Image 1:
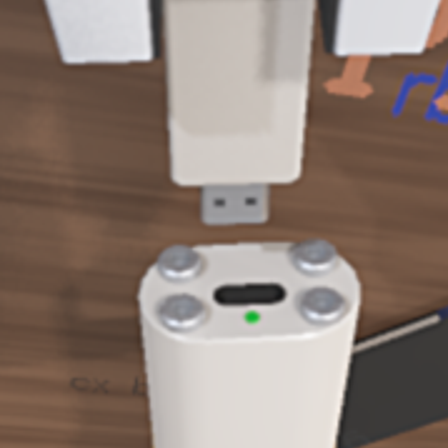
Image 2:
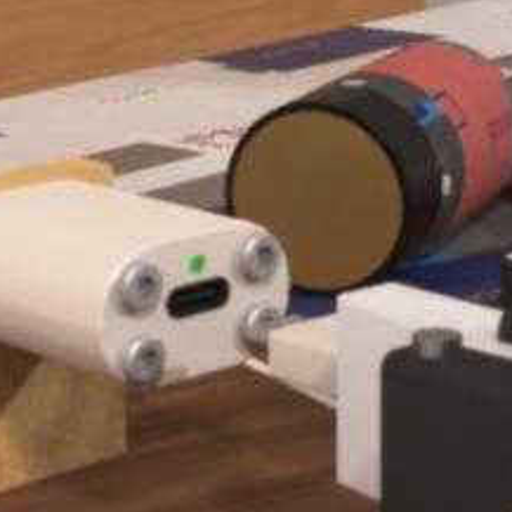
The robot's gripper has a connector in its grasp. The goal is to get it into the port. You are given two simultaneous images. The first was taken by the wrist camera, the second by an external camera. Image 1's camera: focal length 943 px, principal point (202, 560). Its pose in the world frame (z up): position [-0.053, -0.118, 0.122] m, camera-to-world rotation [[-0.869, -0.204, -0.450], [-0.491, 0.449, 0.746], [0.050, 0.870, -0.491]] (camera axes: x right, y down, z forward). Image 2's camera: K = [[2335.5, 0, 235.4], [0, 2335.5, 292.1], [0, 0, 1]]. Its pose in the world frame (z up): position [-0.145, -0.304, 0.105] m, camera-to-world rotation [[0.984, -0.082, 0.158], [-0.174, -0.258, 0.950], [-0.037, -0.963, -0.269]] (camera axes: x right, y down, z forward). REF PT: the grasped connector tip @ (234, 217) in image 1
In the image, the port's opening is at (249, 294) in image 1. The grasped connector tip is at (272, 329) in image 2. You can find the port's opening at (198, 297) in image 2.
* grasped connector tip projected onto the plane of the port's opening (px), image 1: (233, 283)
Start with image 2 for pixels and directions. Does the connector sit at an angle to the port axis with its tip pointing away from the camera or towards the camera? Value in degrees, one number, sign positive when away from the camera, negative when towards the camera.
0
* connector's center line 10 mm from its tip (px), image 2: (332, 347)
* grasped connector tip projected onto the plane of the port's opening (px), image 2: (212, 311)
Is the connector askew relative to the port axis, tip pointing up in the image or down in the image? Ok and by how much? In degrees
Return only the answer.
0 deg
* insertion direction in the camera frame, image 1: [0.02, 0.49, 0.87]
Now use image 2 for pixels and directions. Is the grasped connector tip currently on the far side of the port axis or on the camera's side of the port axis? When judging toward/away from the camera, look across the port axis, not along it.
far side
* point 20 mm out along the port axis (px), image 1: (254, 162)
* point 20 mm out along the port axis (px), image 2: (314, 331)
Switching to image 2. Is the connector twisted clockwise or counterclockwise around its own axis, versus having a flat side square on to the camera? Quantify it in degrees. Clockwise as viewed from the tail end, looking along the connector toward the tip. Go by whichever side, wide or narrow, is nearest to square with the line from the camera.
23 deg counterclockwise
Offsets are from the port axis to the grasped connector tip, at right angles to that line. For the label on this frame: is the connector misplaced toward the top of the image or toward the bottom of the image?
Bottom
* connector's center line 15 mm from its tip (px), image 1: (236, 105)
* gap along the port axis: 10.7 mm
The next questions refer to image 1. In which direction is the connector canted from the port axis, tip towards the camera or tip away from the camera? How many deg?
0 deg
